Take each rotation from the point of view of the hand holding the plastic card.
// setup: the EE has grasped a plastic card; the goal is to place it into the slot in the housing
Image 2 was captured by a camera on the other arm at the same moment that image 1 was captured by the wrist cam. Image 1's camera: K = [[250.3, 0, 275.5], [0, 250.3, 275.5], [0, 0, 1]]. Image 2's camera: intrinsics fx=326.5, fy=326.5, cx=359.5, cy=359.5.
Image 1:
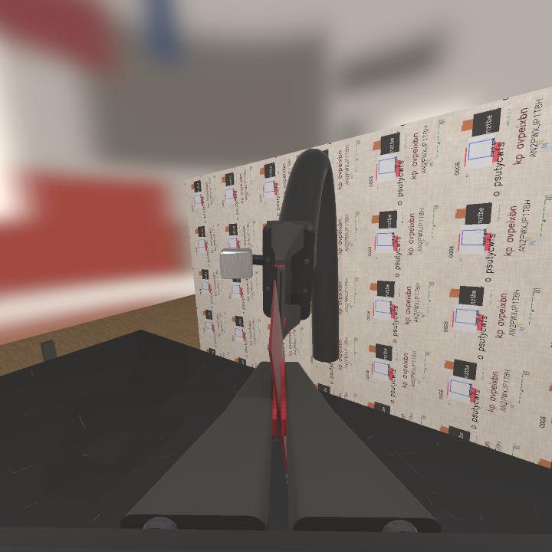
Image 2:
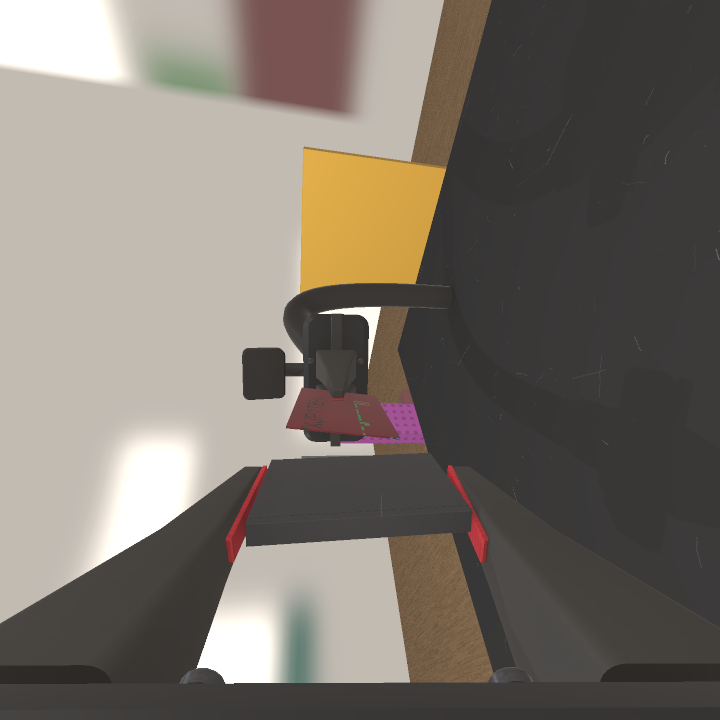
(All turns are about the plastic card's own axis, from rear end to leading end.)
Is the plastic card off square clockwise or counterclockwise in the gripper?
Counterclockwise

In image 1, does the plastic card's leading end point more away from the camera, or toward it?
Away
